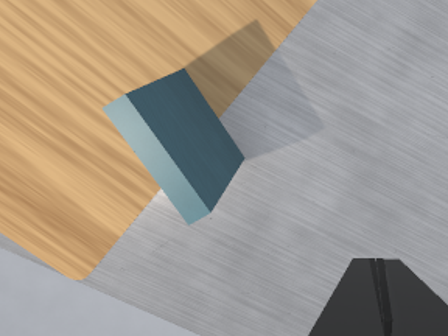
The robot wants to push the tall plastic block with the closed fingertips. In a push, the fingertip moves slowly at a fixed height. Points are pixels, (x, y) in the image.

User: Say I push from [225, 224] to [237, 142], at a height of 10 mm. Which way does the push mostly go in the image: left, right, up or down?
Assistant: up

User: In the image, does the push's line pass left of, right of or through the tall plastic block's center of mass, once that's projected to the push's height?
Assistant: Right of it

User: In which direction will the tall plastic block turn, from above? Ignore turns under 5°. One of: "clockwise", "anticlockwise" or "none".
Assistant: anticlockwise
